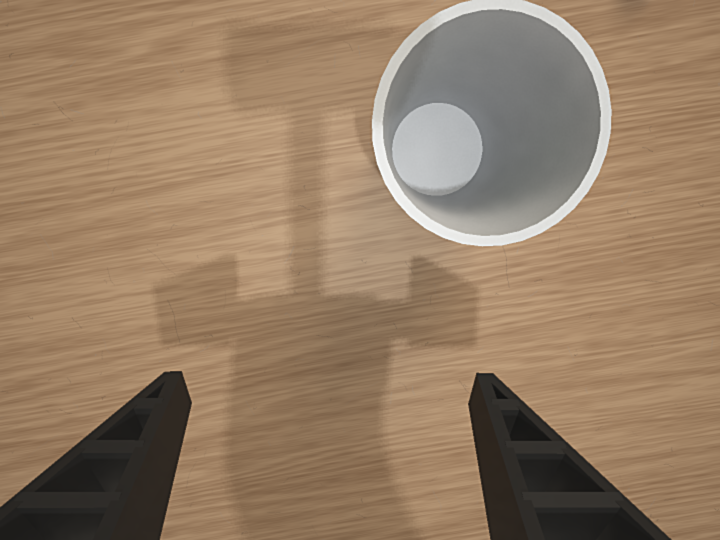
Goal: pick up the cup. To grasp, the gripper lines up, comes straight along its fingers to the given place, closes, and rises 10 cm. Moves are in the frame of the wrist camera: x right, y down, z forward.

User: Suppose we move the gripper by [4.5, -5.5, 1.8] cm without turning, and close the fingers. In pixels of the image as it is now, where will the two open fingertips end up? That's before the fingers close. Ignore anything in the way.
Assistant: [338, 212] and [590, 215]

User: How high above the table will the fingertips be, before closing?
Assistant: 10.8 cm

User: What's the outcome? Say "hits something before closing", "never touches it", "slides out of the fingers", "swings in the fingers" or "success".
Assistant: slides out of the fingers
